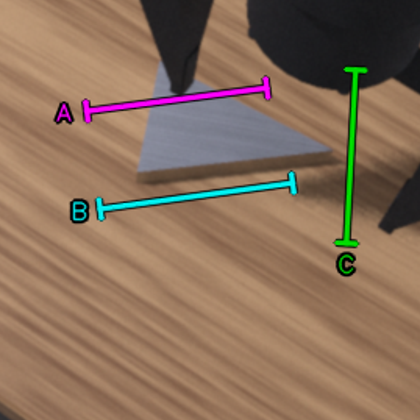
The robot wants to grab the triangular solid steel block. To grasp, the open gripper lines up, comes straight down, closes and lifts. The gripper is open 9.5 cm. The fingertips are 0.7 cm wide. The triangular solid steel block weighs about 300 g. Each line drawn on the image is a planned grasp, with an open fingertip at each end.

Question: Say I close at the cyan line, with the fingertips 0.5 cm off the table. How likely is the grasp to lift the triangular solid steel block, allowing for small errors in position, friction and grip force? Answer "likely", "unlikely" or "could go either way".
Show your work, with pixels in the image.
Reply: Open fingertips: (100, 208) and (292, 183)
Way in: clear.
Between the pads: nothing. They close 0.8 cm to the side of it.
Answer: unlikely
